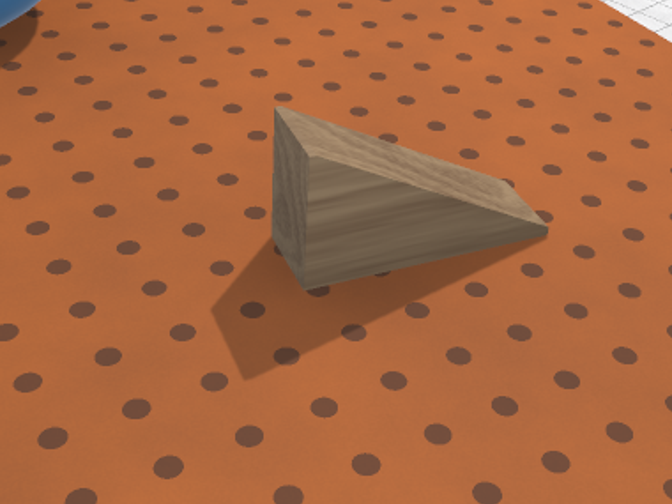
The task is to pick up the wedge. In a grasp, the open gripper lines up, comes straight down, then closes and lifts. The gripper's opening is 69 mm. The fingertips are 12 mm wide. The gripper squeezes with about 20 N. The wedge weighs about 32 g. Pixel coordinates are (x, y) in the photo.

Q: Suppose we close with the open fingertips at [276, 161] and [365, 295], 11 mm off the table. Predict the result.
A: It's held firmly, and lifts cleanly.
